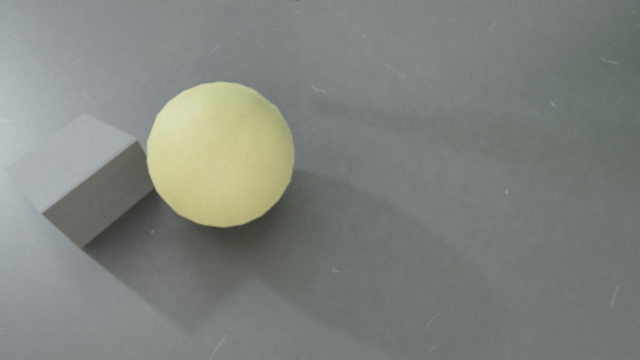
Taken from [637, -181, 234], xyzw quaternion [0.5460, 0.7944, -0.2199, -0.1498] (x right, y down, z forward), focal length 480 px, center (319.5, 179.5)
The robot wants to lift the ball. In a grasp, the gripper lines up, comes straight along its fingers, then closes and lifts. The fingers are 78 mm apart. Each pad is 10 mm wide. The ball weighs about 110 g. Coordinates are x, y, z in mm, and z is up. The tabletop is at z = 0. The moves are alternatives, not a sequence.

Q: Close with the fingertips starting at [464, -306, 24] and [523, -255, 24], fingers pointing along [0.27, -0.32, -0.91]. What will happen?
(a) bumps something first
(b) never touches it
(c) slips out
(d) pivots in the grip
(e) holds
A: a

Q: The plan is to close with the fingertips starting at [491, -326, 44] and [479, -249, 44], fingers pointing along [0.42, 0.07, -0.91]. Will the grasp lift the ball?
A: No
